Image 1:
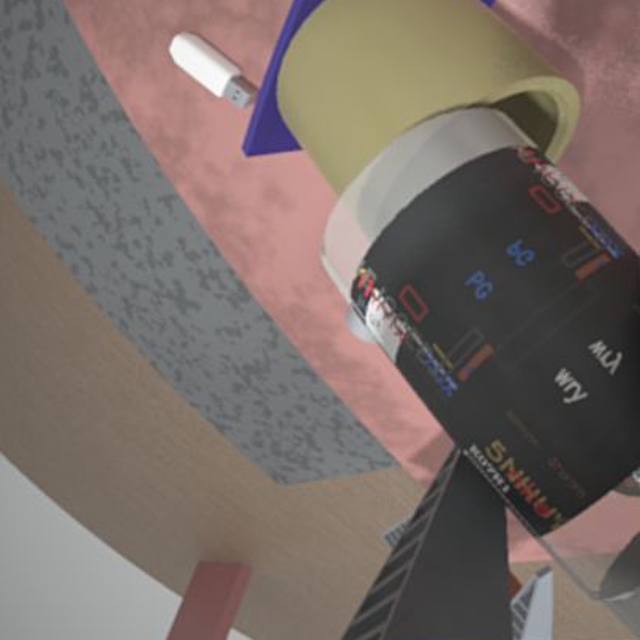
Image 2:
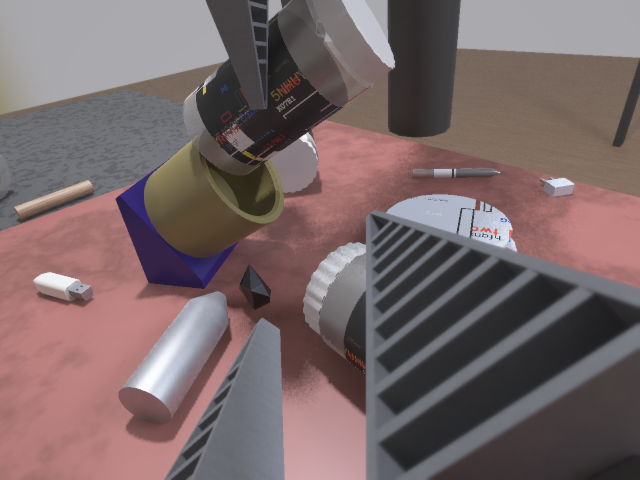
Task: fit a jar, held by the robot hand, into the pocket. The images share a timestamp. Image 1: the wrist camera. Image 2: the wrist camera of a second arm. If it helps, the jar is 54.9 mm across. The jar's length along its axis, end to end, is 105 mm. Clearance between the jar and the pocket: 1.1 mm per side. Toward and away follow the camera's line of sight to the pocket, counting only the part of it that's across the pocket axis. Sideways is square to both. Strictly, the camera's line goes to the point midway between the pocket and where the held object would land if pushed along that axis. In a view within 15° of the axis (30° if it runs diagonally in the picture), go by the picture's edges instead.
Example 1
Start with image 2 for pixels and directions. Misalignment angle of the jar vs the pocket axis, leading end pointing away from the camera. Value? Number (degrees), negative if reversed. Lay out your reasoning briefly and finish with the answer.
If it were straight, the jar would be seen about 56° from end-on
It's seen about 57° from end-on
Its rear end leans 57 - 56 = 1° further from the camera, so its leading end points nearer to the camera
=> -1
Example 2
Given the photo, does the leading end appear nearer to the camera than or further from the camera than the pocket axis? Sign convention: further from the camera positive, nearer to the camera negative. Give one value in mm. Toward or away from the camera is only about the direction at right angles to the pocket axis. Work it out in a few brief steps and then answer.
Image 2: leading end at (220, 136), pocket at (245, 172)
Image 1: leading end at (419, 195), pocket at (482, 178)
Let g be the gap along the axis, d the offset away from image 2's camera, and s the offset downward in image 2
s ≈ -26.0 mm
In image 2 it looks 0.6 mm out along the axis: 0.83 g + 0.56 d + 0.03 s = 0.6
In image 1 it looks -13.8 mm across the axis (right is positive): 0.87 d + 0.5 s = -13.8
Solving: g = 2.3 mm, d = -0.9 mm
=> -0.9
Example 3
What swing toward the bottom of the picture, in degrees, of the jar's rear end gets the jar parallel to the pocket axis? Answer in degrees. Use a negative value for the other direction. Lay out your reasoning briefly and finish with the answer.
Leading end at (220, 136)
50 mm back along its center line: (280, 87)
If it were straight, that would be at (280, 87)
The difference has a component of 0.1 px toward the bottom of the picture
At about 1.97 px/mm, that's 0.1 / 1.97 = 0.1 mm
Its rear end leans asin(0.1 / 50) = 0° that way
=> 0
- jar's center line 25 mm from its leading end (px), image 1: (483, 274)
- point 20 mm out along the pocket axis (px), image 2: (268, 156)
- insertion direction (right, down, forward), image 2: [-0.77, 0.40, 0.50]
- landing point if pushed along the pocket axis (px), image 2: (217, 138)
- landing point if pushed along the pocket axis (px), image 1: (413, 188)
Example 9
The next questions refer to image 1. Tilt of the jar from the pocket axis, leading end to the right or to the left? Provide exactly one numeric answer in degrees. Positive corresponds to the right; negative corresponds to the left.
0
